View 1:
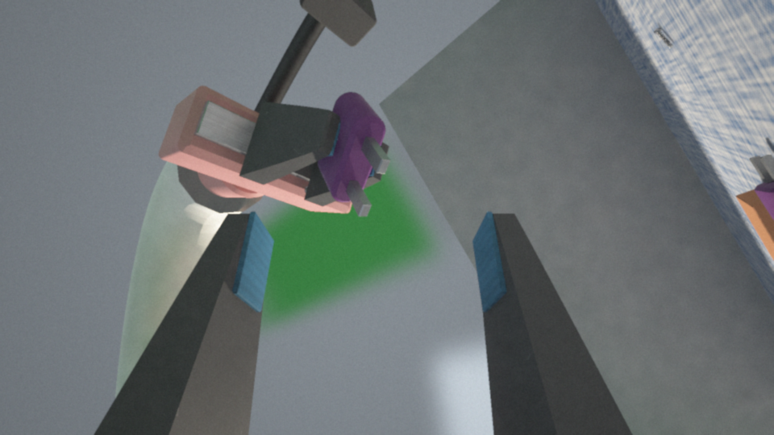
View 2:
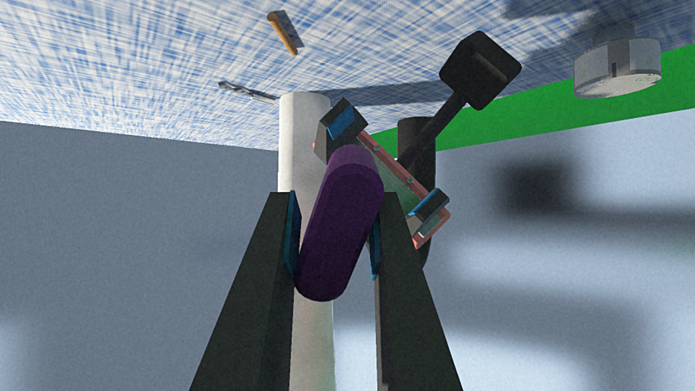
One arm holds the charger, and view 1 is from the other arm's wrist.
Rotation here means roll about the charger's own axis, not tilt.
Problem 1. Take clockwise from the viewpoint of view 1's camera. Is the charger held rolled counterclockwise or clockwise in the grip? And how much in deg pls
19 degrees counterclockwise
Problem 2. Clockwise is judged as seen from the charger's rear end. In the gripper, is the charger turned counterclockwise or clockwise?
clockwise
